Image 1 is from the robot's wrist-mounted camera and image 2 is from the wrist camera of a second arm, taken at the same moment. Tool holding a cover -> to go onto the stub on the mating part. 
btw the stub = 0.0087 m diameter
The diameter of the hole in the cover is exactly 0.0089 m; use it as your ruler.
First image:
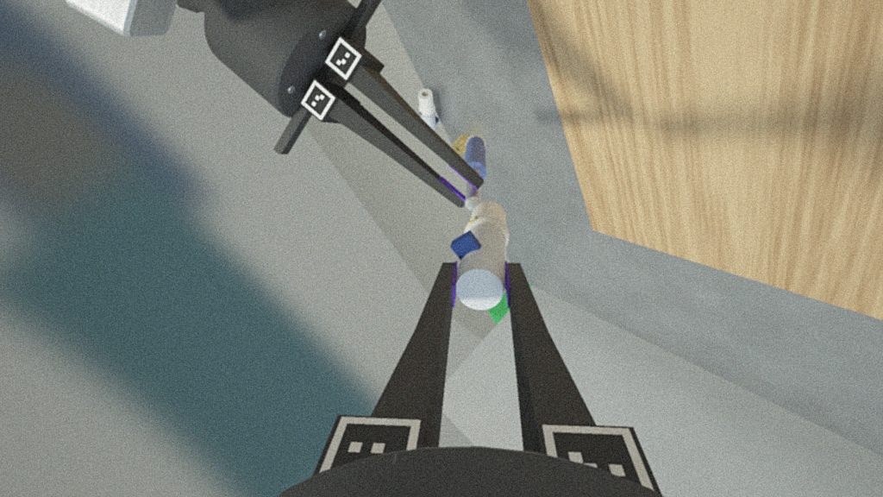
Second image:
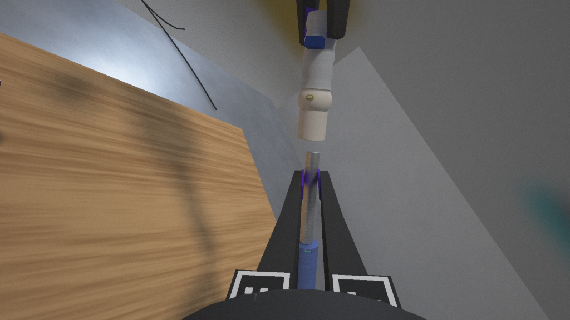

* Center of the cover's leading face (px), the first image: (488, 217)
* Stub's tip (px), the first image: (472, 204)
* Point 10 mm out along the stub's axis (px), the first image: (472, 211)
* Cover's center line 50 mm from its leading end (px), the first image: (483, 260)
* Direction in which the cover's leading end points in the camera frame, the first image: [0.14, -0.43, 0.89]
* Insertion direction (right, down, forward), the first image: [0.08, -0.44, 0.89]
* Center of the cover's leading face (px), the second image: (310, 138)
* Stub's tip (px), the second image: (312, 151)
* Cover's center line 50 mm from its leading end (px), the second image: (318, 58)
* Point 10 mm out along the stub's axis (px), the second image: (314, 135)
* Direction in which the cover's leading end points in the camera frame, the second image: [-0.08, 0.97, 0.22]
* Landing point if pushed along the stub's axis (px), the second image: (309, 149)
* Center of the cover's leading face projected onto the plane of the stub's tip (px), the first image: (488, 212)
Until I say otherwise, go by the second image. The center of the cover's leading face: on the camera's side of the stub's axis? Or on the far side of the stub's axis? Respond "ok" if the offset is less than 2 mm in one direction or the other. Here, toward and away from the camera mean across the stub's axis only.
Far side
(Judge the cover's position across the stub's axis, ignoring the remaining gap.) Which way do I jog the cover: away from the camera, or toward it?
toward
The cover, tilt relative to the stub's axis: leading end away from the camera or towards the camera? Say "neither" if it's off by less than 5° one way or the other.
neither
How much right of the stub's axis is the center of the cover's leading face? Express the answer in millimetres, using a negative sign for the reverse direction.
-2.0
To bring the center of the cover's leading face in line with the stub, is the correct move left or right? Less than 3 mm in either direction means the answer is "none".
none
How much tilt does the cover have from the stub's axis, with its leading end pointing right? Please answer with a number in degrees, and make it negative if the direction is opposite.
-2
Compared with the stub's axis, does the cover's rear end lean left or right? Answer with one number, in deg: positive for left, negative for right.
-2
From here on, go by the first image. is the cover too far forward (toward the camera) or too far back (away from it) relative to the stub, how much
too far back, 4.7 mm
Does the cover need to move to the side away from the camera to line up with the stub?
No
